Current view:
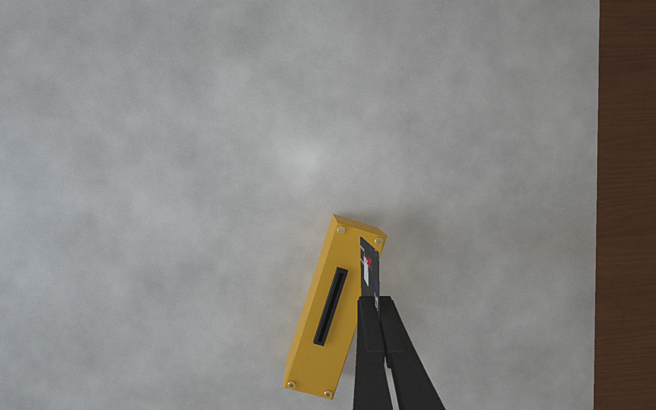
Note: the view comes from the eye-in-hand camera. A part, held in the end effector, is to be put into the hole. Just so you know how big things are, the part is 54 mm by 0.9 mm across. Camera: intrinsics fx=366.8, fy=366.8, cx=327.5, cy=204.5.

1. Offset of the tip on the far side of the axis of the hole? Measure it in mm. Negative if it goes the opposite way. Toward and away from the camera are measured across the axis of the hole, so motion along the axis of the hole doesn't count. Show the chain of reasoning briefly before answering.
Tip at (361, 275), hole at (330, 307)
Gap along the axis ≈ 22.1 mm
Pushed straight in, it lands at (356, 266)
Its miss has a component of 31.3 px toward the camera
Scale that way ≈ 1.28 px/mm
Offset = 31.3 / 1.28 = 24.5 mm
Final answer: -24.5
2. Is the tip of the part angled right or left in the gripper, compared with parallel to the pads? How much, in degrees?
0°
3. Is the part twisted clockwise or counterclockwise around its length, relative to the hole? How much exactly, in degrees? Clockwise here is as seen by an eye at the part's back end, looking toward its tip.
Counterclockwise, 18°
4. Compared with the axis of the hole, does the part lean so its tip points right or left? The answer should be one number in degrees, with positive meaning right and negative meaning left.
1
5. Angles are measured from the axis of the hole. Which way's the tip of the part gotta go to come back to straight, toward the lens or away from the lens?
Toward
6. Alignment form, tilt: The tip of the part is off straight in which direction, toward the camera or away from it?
The tip is off straight by 7° away from the camera.
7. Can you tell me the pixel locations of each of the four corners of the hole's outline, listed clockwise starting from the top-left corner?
(339, 272), (343, 273), (321, 342), (317, 341)
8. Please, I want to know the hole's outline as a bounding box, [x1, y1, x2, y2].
[317, 272, 343, 342]
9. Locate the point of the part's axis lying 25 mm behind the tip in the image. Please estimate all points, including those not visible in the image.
(365, 283)
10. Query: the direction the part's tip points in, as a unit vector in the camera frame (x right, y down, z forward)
[0.00, 0.00, 1.00]
